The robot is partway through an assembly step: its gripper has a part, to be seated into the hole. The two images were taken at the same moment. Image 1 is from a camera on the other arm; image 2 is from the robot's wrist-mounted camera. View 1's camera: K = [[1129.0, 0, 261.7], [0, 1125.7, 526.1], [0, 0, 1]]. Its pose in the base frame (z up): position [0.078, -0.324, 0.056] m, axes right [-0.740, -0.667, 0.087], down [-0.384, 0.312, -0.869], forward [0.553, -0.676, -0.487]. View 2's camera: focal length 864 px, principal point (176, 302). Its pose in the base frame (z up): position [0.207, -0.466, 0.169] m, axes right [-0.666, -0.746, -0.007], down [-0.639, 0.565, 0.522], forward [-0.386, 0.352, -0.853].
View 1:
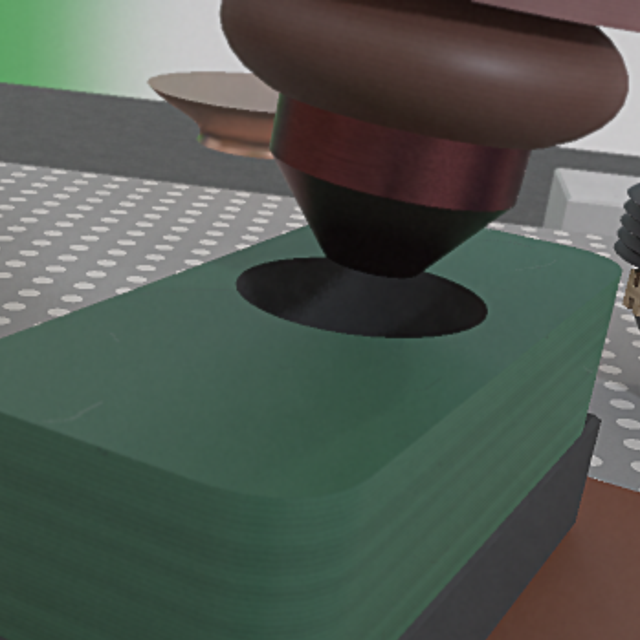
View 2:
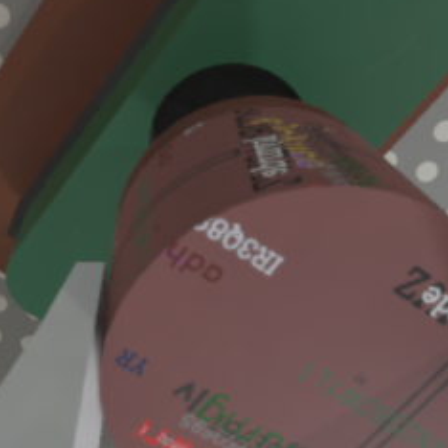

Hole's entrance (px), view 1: (361, 294)
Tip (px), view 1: (371, 261)
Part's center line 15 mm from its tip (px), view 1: (403, 130)
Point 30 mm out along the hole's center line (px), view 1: (397, 27)
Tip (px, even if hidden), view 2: (230, 172)
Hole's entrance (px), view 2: (230, 144)
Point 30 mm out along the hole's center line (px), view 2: (239, 214)
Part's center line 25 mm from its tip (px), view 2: (253, 234)
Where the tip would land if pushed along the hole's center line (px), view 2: (229, 162)
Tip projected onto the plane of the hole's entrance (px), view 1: (365, 303)

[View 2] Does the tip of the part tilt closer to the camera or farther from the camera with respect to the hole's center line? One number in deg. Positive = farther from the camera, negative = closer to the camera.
-1

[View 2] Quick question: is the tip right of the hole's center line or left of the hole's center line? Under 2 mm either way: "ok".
ok

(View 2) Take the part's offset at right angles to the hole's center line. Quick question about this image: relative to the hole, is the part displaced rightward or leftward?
It's displaced leftward.

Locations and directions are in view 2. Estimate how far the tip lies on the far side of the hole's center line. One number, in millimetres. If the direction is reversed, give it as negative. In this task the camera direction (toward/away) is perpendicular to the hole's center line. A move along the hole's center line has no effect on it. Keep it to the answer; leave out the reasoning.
+3.4

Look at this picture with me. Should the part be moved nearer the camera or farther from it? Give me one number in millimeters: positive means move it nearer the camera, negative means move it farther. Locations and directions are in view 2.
+3.4 mm
